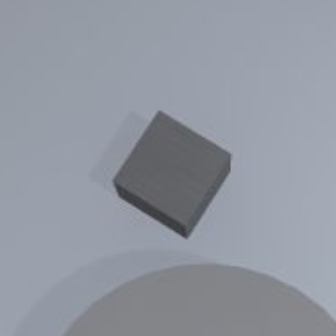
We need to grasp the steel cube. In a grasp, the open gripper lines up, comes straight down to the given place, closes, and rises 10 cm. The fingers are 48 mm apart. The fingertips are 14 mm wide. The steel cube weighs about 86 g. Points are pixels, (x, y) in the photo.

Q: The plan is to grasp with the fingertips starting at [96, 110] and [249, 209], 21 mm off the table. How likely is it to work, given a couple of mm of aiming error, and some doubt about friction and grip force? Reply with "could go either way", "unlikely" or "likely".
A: could go either way
